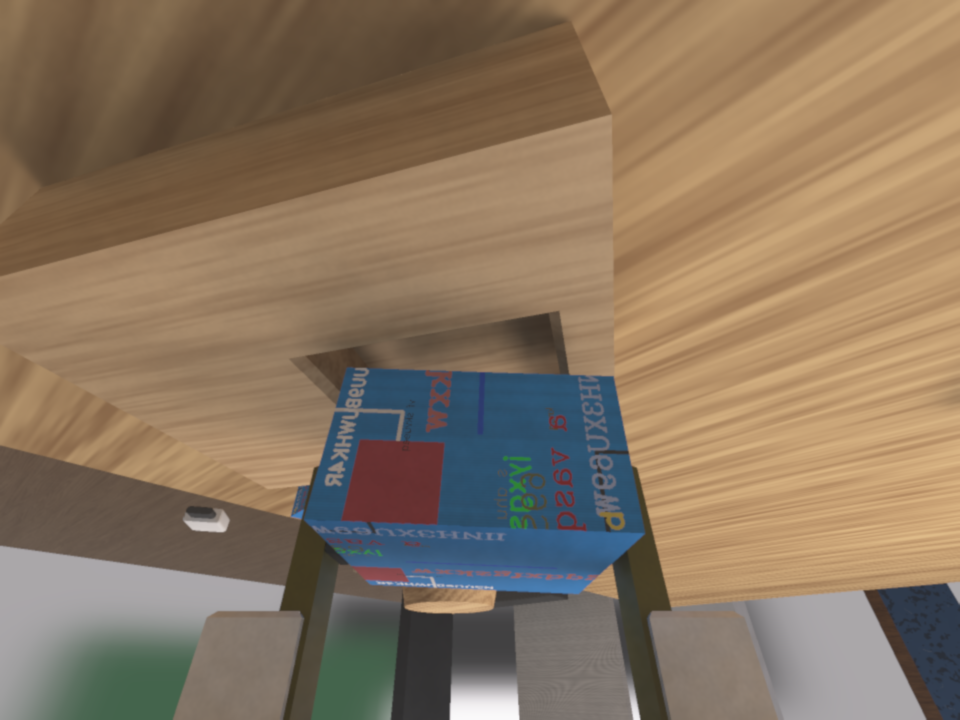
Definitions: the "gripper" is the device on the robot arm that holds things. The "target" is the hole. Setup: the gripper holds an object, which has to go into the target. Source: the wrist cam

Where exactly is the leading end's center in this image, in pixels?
[478, 434]

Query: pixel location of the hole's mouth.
[456, 407]

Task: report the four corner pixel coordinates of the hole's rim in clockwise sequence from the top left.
[302, 362], [549, 319], [572, 440], [399, 460]

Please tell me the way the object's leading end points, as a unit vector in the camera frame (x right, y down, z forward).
[0.04, -0.79, 0.62]

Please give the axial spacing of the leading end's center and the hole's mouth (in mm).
8.3

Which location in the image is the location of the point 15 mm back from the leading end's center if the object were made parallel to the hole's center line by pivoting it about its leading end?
[478, 500]

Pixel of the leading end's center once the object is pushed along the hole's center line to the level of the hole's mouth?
[478, 403]

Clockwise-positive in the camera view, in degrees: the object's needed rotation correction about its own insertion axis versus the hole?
-15°

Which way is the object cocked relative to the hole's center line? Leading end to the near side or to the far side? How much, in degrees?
1° to the far side

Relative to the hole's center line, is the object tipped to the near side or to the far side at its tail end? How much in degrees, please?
1° to the near side

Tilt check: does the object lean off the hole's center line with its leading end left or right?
Right

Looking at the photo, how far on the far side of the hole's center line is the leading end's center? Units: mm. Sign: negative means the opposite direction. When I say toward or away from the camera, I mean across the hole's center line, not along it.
-1.9
